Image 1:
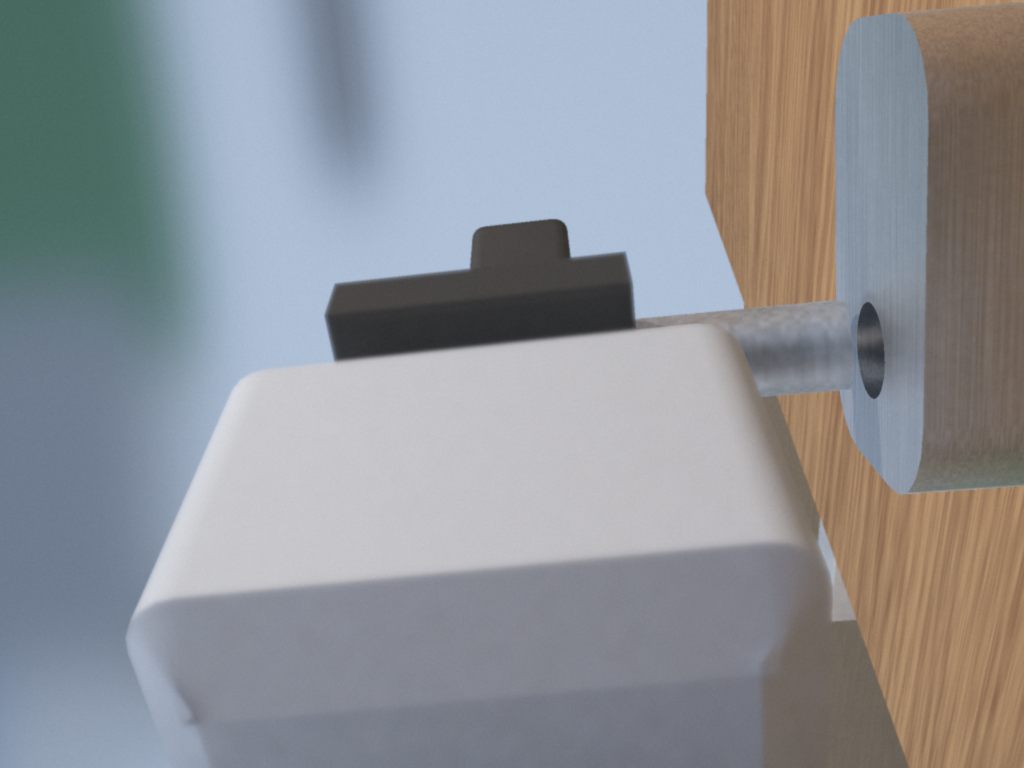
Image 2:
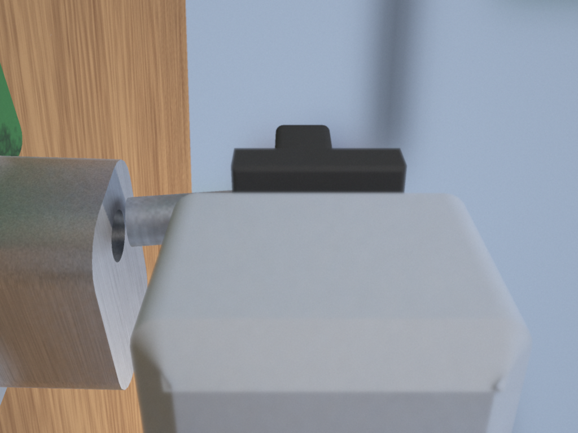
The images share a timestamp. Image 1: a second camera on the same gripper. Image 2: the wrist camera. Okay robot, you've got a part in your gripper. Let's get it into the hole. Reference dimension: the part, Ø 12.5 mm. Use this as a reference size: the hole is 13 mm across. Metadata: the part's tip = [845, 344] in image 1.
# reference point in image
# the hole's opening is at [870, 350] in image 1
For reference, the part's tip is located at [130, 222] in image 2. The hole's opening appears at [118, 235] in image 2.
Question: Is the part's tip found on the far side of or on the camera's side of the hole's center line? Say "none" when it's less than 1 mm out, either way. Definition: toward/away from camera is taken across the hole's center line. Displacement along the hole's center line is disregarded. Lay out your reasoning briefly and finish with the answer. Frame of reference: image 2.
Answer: Image 2: leading end at [130, 222], hole at [118, 235]
Image 1: leading end at [845, 344], hole at [870, 350]
Let g be the gap along the axis, d the offset away from image 2's camera, and s the offset downward in image 2
s ≈ -3.5 mm
In image 2 it looks 2.7 mm out along the axis: 0.97 g + 0.24 d = 2.7
In image 1 it looks -1.1 mm across the axis (down is positive): -0.86 d - 0.51 s = -1.1
Solving: g = 2.0 mm, d = 3.4 mm
Answer: far side
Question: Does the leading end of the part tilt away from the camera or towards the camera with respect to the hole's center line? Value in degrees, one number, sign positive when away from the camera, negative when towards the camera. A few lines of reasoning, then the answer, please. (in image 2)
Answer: Leading end at [130, 222]
10 mm back along its center line: [170, 219]
If it were straight, that would be at [170, 223]
The difference has a component of 0.3 px away from the camera
At about 0.68 px/mm, that's 0.3 / 0.68 = 0.4 mm
Its rear end leans asin(0.4 / 10) = 2° that way, so its leading end points towards the camera
Answer: -2
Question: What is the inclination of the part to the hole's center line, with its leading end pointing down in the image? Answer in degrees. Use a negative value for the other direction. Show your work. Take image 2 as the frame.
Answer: Leading end at [130, 222]
10 mm back along its center line: [170, 219]
If it were straight, that would be at [170, 223]
The difference has a component of 4.1 px up in the image
At about 3.98 px/mm, that's 4.1 / 3.98 = 1.0 mm
Its rear end leans asin(1.0 / 10) = 6° that way, so its leading end points down in the image
Answer: 6
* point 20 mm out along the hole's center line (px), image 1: [719, 361]
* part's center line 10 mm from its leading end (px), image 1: [771, 351]
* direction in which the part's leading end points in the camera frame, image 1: [0.98, -0.08, -0.15]
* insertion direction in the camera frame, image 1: [1.00, -0.07, -0.04]
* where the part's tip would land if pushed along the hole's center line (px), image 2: [122, 221]
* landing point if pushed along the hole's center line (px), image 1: [860, 343]
